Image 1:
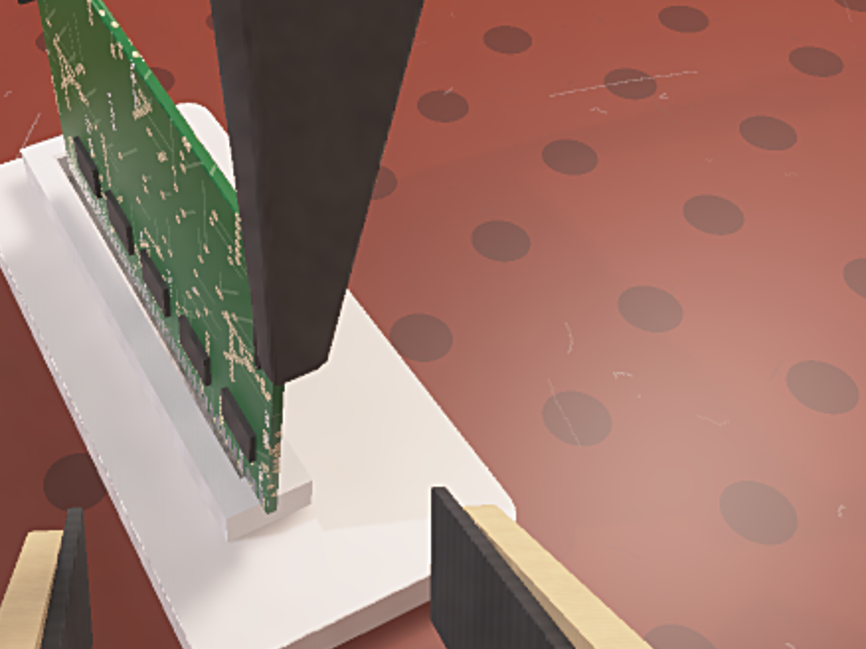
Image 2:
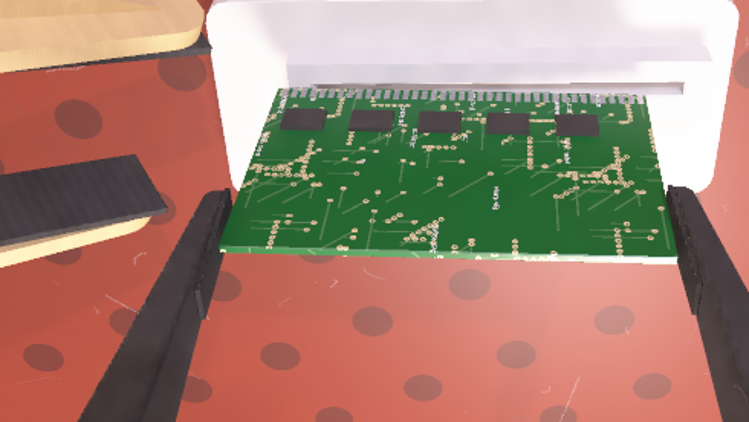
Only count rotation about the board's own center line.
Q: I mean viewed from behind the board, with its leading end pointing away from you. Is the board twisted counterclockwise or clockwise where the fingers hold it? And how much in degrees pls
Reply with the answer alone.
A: 0.0°
